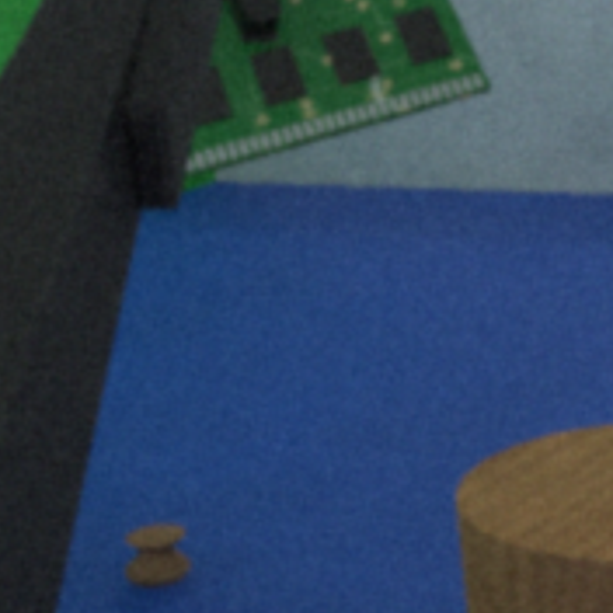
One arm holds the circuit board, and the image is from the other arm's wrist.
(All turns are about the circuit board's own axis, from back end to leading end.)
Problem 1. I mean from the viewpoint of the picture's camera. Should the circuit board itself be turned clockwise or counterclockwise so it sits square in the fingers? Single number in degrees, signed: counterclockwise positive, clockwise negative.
-16.4
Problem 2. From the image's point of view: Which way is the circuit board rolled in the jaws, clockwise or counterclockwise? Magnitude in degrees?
Counterclockwise, 16.4°
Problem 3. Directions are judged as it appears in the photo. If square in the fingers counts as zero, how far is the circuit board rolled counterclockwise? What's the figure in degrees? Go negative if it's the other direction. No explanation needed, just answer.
16.4
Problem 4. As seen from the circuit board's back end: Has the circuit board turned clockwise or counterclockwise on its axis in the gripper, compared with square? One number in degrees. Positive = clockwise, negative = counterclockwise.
16.4
